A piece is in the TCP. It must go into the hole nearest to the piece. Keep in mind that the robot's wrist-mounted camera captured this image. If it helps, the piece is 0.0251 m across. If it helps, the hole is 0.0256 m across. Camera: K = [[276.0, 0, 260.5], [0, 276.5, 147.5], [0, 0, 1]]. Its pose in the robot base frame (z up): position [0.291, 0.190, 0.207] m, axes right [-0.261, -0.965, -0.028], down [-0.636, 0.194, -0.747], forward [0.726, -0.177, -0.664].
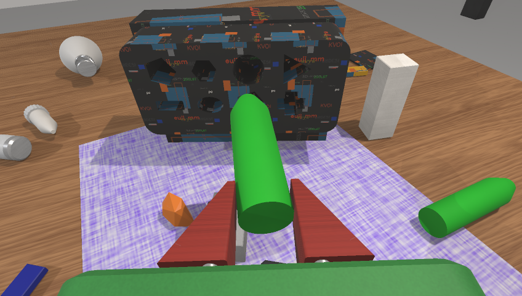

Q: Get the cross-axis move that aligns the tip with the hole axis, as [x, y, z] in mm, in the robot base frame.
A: [0.5, 1.6, 0.9]
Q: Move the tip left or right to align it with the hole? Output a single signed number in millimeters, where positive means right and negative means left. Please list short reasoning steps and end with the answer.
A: Tip at [247, 102], hole at [248, 70]
Gap along the axis ≈ 45.9 mm
Pushed straight in, it lands at [250, 71]
Its miss has a component of 2.3 px right
Scale that way ≈ 1.26 px/mm
Offset = 2.3 / 1.26 = 1.8 mm
Answer: -1.8
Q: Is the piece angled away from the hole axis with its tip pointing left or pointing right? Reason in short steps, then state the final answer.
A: Tip at [247, 102]
50 mm back along its center line: [256, 154]
If it were straight, that would be at [243, 153]
The difference has a component of 13.2 px right
At about 1.86 px/mm, that's 13.2 / 1.86 = 7.1 mm
Its rear end leans asin(7.1 / 50) = 8° that way, so its tip points left
Answer: Left
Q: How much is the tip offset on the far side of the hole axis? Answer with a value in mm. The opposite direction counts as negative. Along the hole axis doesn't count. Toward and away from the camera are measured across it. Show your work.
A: Tip at [247, 102], hole at [248, 70]
Gap along the axis ≈ 45.9 mm
Pushed straight in, it lands at [250, 71]
Its miss has a component of 0.8 px to the far side
Scale that way ≈ 1.17 px/mm
Offset = 0.8 / 1.17 = 0.7 mm
Answer: 0.7
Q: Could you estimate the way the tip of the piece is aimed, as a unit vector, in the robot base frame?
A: [0.99, -0.14, 0.03]
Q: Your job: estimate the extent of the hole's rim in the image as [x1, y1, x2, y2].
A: [232, 54, 264, 84]
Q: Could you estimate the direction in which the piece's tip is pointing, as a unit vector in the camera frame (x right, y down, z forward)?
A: [-0.13, -0.68, 0.72]
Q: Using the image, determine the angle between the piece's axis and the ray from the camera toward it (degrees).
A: 34
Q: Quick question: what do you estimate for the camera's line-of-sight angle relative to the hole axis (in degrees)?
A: 26
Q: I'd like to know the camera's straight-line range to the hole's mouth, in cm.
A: 22.8 cm
